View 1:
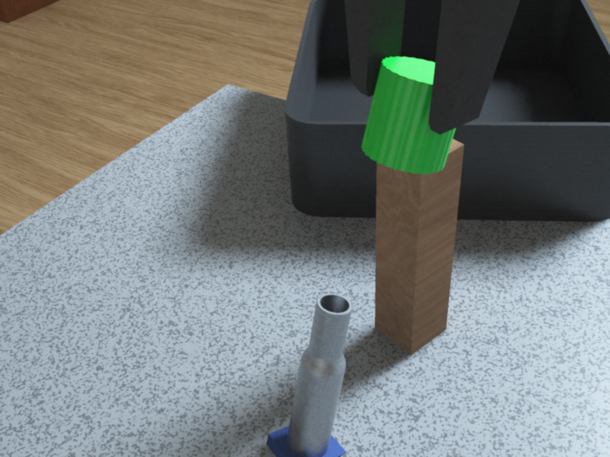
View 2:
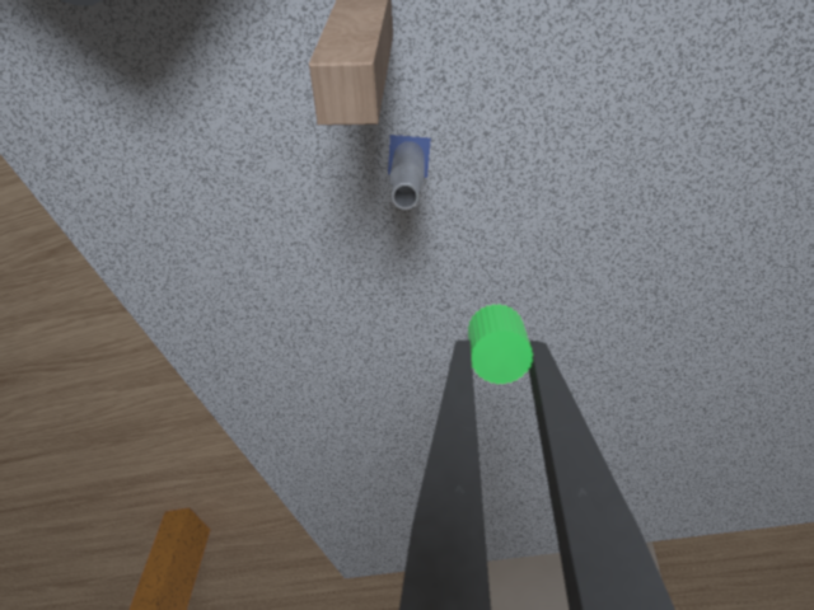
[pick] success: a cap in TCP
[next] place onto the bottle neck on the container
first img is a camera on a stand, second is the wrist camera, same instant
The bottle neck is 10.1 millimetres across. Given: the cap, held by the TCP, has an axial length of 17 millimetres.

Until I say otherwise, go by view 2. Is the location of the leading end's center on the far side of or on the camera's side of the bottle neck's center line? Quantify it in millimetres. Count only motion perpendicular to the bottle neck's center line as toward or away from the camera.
22 mm to the far side
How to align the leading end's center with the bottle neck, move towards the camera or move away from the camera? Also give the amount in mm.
22 mm towards
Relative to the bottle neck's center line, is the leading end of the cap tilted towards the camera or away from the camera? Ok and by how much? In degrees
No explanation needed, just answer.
4° away
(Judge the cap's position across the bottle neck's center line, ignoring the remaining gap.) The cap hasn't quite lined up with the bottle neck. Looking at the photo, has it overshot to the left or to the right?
It has overshot to the right.
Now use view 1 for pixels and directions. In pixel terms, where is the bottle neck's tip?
[334, 303]
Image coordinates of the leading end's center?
[402, 155]
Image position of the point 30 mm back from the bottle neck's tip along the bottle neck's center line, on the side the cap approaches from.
[352, 210]
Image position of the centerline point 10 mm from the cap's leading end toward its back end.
[415, 106]
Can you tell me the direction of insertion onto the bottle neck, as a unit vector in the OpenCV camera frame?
[-0.13, 0.85, 0.51]
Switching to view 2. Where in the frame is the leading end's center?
[495, 329]
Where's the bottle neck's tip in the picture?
[405, 196]
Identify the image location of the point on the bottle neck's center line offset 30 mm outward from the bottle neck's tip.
[402, 226]
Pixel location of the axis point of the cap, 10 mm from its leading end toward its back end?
[499, 345]
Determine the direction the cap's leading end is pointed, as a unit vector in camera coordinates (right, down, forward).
[0.03, -0.41, 0.91]
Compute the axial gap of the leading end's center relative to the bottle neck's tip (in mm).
62
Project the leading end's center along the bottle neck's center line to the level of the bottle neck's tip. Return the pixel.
[480, 246]
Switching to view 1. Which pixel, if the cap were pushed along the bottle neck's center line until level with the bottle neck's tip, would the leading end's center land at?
[349, 391]
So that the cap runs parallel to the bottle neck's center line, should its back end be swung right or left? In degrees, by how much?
2° left
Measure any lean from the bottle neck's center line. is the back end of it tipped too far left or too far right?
right
